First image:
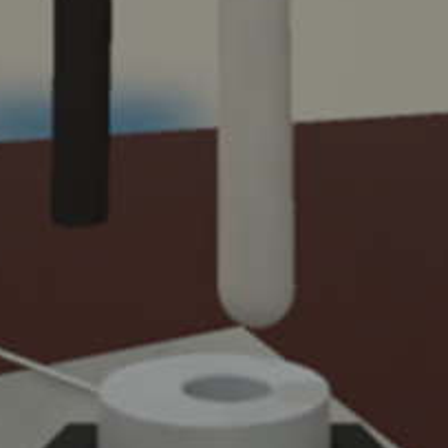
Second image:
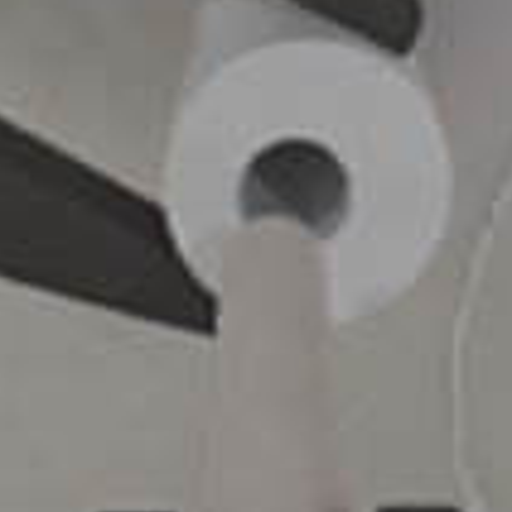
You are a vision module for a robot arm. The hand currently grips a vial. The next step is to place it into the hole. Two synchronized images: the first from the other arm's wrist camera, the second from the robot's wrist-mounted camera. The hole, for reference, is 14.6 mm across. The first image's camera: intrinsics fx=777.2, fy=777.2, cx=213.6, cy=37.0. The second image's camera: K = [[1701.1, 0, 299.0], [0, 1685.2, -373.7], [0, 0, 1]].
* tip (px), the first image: (256, 325)
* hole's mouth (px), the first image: (227, 386)
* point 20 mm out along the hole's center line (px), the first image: (227, 259)
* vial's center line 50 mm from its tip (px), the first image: (254, 23)
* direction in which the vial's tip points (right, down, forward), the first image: [0.00, 0.99, -0.13]
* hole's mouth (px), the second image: (295, 196)
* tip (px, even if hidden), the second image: (273, 251)
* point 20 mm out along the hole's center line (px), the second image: (298, 249)
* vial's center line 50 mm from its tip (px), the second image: (275, 435)
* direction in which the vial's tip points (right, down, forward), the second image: [-0.02, 0.02, 1.00]
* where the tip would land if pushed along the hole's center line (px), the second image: (272, 226)
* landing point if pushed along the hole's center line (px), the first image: (257, 387)

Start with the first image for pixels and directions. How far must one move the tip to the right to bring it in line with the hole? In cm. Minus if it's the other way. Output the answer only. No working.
-0.48

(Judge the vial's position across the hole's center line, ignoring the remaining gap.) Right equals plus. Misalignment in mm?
4.8 mm

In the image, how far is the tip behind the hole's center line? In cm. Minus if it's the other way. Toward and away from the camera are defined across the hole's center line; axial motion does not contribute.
-0.07

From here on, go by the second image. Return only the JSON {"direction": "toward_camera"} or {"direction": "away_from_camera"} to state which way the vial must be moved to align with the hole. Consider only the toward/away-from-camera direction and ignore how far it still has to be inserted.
{"direction": "toward_camera"}

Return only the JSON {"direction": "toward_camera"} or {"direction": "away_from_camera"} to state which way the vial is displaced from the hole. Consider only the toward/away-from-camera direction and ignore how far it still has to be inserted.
{"direction": "away_from_camera"}
